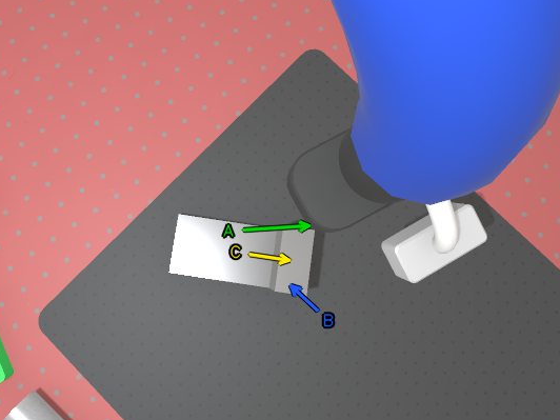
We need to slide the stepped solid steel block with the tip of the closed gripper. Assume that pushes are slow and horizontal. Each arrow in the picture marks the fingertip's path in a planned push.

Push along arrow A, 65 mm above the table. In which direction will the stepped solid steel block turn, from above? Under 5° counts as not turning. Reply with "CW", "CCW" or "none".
CW
